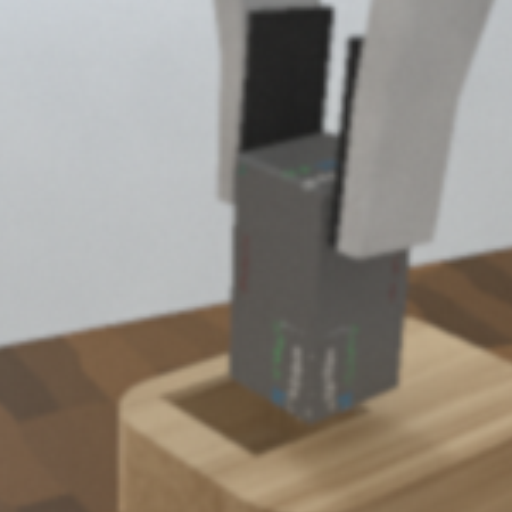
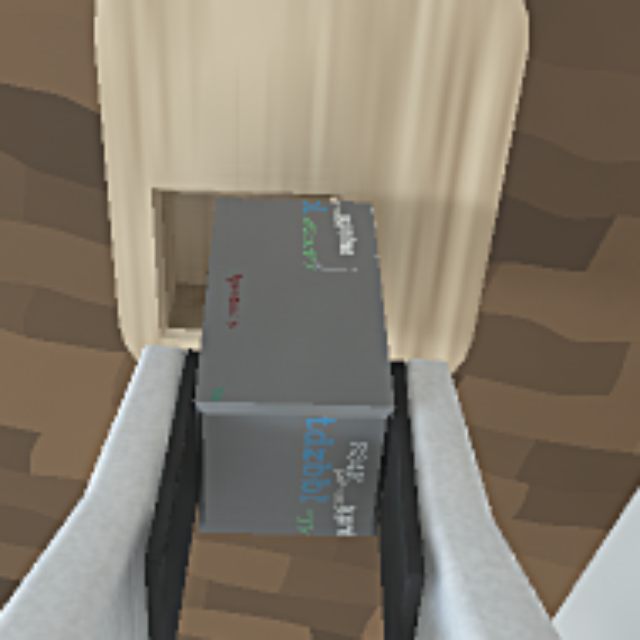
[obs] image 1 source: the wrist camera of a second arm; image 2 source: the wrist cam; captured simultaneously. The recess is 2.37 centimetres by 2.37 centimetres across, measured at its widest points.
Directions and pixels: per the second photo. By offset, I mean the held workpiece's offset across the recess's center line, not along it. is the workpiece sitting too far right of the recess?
yes
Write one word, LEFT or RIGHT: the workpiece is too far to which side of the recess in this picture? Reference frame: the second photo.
RIGHT
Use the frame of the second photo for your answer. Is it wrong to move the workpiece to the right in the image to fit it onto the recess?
Yes
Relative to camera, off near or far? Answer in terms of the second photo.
Near
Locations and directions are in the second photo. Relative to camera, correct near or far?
Far
